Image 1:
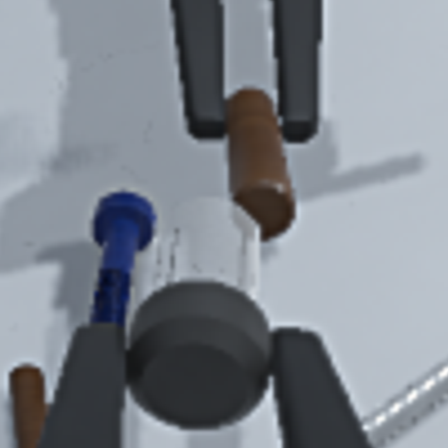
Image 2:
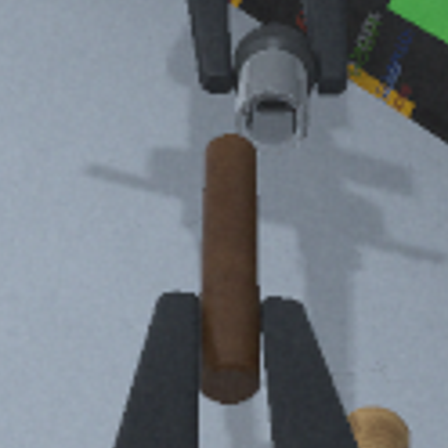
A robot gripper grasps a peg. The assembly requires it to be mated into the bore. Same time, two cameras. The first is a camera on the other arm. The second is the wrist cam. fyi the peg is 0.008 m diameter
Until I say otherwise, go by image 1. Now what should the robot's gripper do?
Swing the peg's tail end 3° right and 12° toward the camera, pivoting on its tip. Move the peg 0.0062 m left and 0.0011 m toward the camera. Then push it straight in.
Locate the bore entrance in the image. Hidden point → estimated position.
[210, 239]
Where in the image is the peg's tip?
[263, 212]
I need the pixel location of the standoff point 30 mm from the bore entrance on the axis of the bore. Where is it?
[221, 121]
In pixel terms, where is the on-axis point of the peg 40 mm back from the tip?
[251, 124]
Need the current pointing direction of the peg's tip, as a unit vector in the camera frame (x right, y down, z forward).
[-0.04, 0.25, -0.97]
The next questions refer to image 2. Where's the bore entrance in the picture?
[271, 124]
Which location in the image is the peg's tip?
[230, 151]
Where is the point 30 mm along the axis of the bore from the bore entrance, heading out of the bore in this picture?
[268, 216]
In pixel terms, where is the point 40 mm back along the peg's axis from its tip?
[229, 345]
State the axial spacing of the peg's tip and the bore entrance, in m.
0.0087 m
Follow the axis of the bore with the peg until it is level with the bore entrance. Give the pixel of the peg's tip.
[233, 127]
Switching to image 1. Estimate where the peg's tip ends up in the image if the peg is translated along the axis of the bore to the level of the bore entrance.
[262, 250]
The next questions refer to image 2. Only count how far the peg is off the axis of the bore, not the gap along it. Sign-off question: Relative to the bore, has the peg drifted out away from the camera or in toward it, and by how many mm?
Out away from the camera, 1.2 mm
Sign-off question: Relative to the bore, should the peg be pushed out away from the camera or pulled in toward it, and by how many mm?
In toward the camera, 1.2 mm
